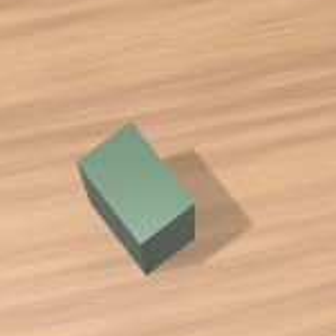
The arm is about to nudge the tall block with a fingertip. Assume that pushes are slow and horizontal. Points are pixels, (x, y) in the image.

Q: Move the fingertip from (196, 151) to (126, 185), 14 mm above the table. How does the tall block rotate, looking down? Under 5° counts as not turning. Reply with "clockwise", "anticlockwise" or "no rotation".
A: anticlockwise
